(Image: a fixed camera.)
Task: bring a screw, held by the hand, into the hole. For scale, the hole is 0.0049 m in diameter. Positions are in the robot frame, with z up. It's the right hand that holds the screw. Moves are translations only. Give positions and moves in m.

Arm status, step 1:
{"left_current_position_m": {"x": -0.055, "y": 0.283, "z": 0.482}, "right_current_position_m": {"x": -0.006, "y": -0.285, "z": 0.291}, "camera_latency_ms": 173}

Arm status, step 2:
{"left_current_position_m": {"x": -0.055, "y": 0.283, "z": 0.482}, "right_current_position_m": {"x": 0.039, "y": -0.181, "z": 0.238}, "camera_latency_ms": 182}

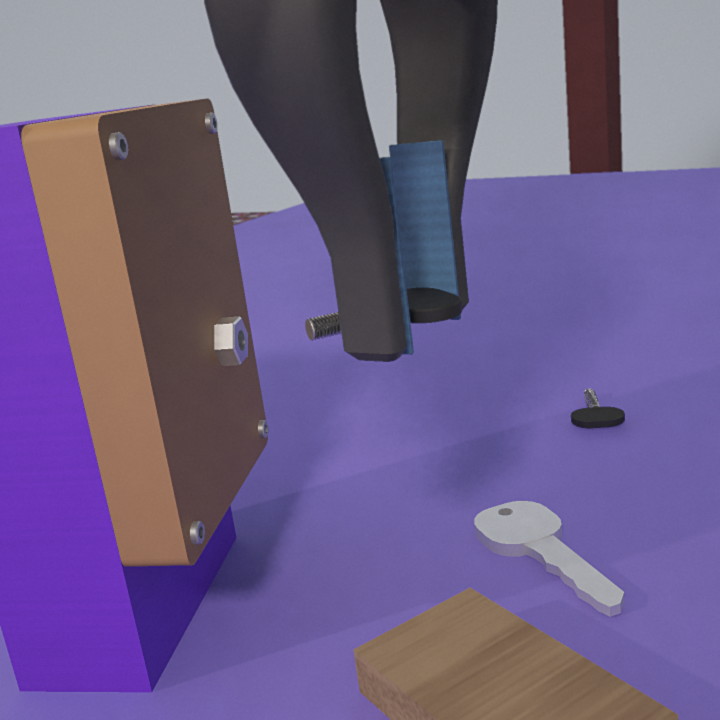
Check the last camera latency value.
182 ms
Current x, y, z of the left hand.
{"x": -0.055, "y": 0.283, "z": 0.482}
